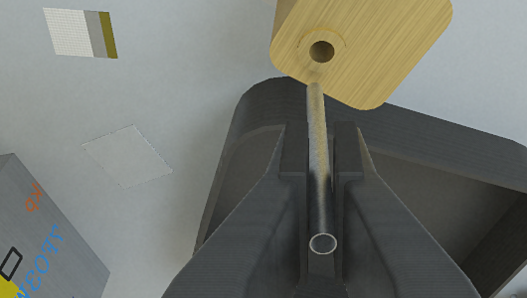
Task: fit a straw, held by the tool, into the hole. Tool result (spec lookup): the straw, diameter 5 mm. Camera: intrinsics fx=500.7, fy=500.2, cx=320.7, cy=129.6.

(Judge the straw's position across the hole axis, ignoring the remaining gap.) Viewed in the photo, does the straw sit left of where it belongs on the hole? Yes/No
Yes

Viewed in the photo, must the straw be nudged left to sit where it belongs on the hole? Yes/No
No

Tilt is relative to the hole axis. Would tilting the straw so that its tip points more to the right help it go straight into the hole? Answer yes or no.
yes

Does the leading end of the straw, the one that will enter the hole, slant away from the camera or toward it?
away

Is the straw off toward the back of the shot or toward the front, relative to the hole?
Toward the back

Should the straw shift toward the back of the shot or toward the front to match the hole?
Toward the front
